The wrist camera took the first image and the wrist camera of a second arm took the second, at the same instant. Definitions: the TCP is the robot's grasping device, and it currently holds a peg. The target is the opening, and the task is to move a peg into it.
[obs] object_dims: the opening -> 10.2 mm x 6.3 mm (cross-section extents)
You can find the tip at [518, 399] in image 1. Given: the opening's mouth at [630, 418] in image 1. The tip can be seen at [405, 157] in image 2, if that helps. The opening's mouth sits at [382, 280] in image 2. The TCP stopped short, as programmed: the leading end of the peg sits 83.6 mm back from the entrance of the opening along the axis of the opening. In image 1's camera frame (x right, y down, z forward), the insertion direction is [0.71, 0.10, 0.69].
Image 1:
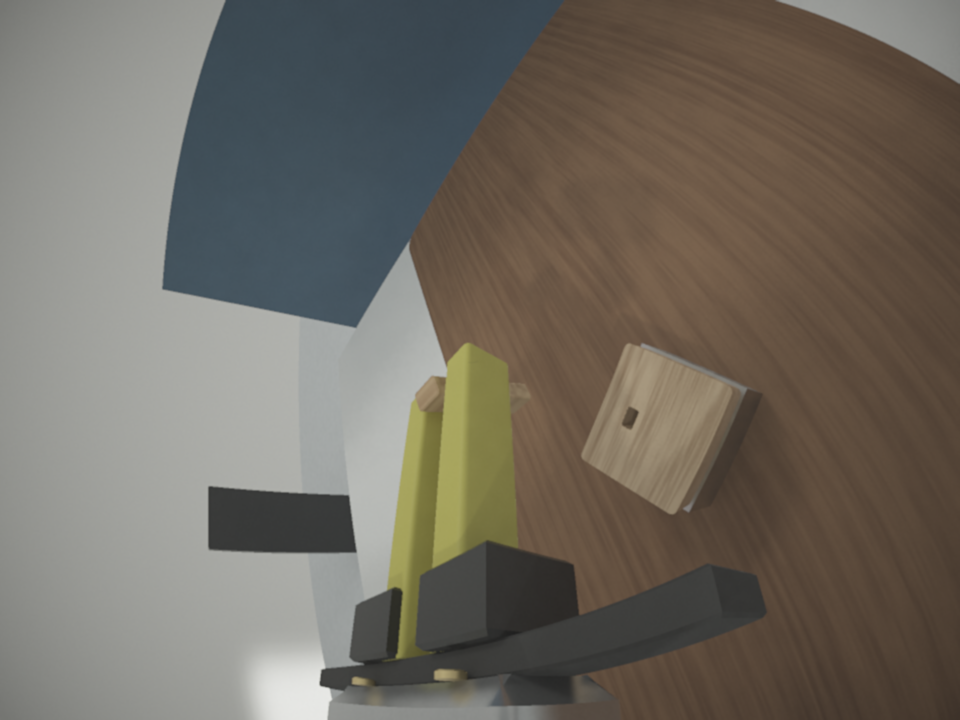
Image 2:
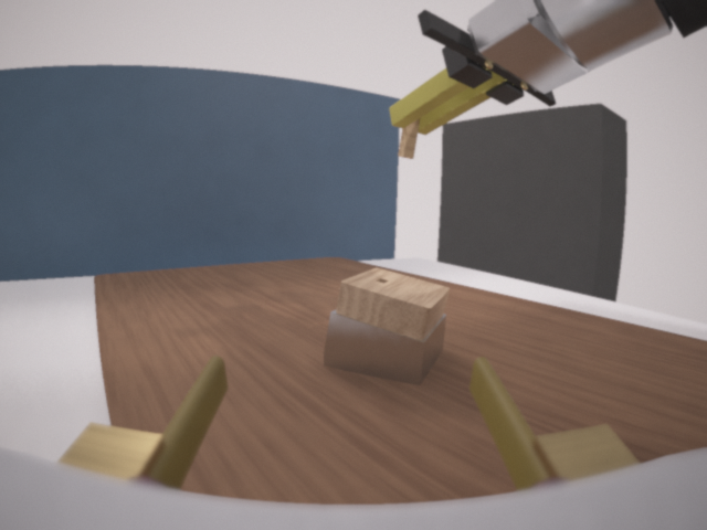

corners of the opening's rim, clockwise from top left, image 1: [628, 405], [639, 411], [631, 430], [620, 425]
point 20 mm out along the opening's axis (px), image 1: [610, 418]
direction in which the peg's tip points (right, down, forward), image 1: [0.73, 0.10, 0.68]
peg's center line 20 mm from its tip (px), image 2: [410, 128]
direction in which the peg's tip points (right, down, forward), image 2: [-0.16, 0.96, 0.22]
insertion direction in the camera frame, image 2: [-0.18, 0.96, 0.22]
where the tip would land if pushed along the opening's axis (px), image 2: [382, 278]
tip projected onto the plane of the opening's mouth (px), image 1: [630, 404]
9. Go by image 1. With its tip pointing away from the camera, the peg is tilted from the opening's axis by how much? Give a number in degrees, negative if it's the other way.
-1
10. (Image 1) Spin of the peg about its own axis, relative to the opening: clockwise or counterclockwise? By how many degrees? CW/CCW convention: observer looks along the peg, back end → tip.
clockwise, 32°
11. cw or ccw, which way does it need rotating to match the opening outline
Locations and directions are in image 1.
ccw
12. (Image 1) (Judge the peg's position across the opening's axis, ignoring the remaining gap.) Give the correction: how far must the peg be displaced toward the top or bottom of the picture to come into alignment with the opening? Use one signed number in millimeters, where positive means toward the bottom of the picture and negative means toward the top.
+6.8 mm
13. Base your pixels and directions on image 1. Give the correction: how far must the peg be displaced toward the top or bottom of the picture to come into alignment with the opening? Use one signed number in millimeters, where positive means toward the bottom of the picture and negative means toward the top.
+6.8 mm
